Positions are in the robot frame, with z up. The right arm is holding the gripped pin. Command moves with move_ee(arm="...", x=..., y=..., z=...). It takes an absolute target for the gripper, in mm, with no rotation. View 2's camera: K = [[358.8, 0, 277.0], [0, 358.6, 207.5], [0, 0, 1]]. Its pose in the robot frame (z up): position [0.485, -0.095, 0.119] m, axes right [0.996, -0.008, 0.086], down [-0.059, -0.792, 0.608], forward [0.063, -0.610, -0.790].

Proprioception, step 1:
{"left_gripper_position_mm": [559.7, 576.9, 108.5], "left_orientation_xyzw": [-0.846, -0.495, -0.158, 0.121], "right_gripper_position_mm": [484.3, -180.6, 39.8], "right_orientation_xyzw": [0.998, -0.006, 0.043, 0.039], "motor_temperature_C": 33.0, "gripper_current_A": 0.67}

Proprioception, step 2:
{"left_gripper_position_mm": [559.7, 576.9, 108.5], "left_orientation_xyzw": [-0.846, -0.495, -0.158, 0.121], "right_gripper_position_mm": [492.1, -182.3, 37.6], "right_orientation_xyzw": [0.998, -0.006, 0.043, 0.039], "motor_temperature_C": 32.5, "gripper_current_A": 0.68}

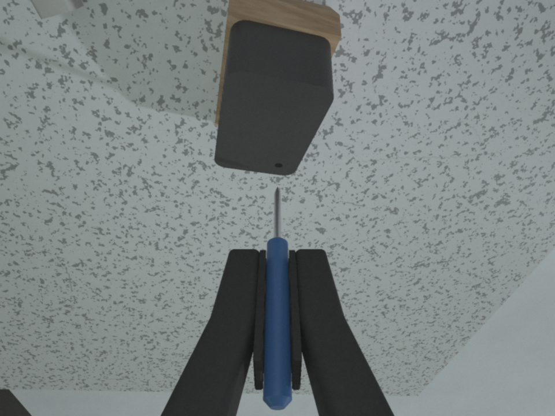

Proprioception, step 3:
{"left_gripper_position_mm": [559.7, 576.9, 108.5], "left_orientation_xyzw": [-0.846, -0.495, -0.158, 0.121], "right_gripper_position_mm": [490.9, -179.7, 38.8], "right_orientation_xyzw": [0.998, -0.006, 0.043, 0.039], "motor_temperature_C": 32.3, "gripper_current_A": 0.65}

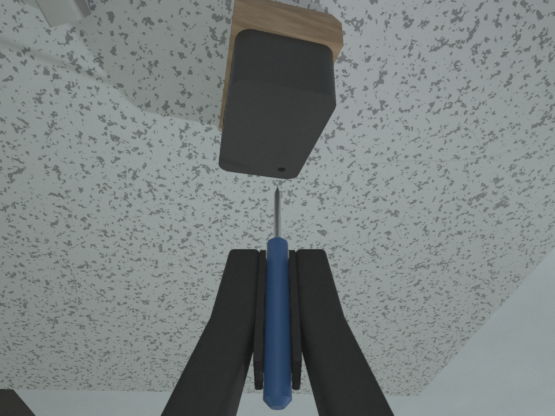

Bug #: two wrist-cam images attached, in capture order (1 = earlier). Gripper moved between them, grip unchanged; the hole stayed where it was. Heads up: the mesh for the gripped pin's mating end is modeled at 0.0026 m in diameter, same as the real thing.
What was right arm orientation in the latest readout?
[0.998, -0.006, 0.043, 0.039]

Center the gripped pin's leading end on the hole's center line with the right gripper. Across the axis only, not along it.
move_ee(arm="right", x=492.2, y=-177.9, z=39.9)

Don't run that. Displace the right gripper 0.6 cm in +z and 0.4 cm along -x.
move_ee(arm="right", x=486.9, y=-179.7, z=44.8)
